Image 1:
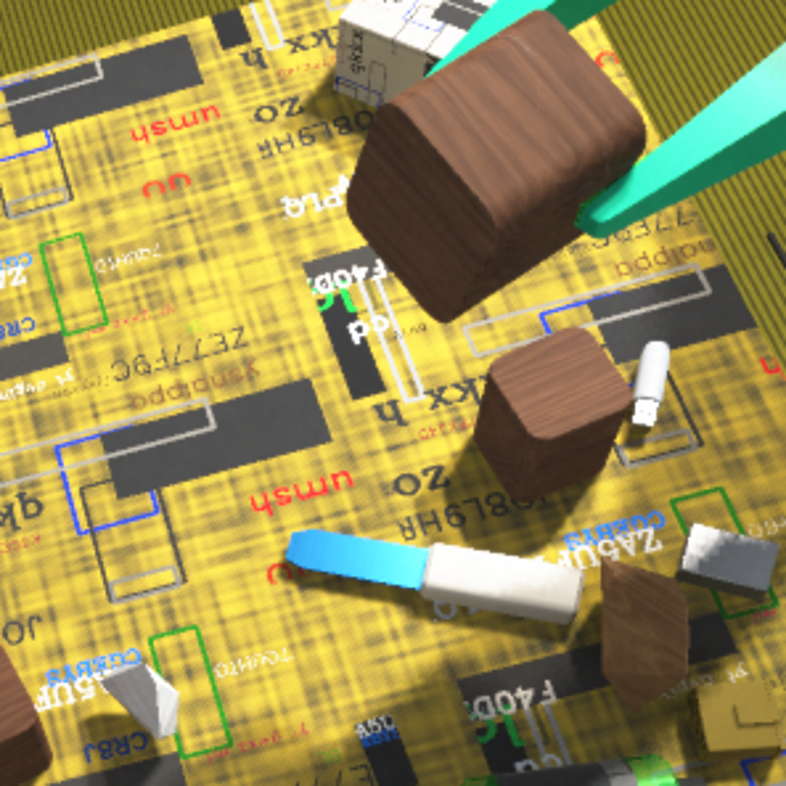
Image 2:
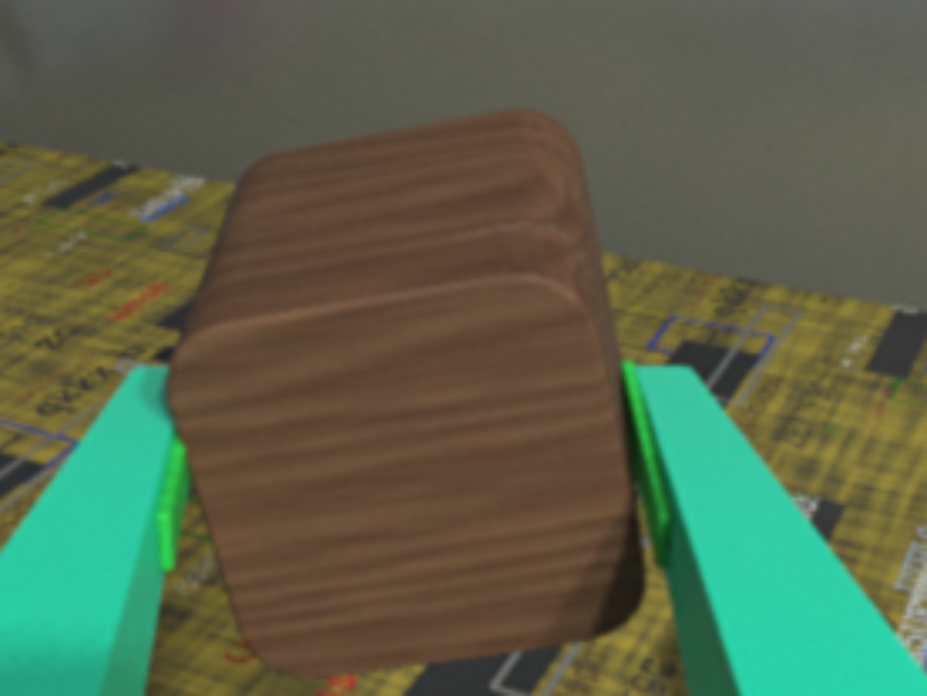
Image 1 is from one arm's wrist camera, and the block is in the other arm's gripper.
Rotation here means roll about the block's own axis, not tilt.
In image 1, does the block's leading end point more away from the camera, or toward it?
toward

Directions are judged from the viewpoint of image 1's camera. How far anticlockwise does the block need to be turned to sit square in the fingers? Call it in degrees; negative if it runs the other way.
13

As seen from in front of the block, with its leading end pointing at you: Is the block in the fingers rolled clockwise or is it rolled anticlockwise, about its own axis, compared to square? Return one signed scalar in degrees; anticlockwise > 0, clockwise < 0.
-13

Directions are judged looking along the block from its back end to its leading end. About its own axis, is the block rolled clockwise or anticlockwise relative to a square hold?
anticlockwise

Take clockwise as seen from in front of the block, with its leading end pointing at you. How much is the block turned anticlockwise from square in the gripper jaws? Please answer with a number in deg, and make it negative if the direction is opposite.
-13

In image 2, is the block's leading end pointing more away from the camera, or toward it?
away
